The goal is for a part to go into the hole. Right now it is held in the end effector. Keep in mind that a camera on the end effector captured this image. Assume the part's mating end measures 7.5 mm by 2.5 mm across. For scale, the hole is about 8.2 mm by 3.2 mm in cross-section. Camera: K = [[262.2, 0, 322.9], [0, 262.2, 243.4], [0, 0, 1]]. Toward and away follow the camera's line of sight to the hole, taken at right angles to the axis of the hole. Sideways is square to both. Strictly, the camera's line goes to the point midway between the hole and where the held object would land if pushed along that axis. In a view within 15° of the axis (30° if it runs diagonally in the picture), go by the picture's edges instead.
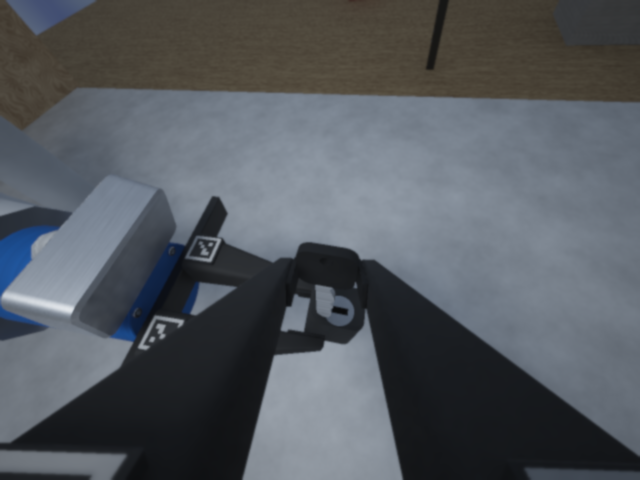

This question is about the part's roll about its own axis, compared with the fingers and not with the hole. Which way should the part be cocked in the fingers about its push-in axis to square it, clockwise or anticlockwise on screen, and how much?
anticlockwise, 10°
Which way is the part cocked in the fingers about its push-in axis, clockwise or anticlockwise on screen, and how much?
clockwise, 10°
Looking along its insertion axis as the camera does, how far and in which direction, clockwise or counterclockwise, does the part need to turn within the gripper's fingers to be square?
It needs to turn 10° counterclockwise in the fingers.
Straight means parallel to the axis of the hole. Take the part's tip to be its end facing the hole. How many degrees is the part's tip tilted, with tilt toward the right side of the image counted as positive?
8°
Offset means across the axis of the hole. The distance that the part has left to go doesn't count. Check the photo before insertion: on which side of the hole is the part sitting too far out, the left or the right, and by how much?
The left, 4 mm
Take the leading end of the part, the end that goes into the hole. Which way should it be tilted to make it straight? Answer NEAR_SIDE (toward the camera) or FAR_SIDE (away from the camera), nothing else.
FAR_SIDE
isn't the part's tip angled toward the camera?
yes
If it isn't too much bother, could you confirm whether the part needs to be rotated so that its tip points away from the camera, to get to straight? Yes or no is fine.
Yes
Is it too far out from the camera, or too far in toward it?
Too far in toward the camera, 5 mm.
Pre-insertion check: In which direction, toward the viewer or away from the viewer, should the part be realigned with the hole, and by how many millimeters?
Away from the viewer, 5 mm
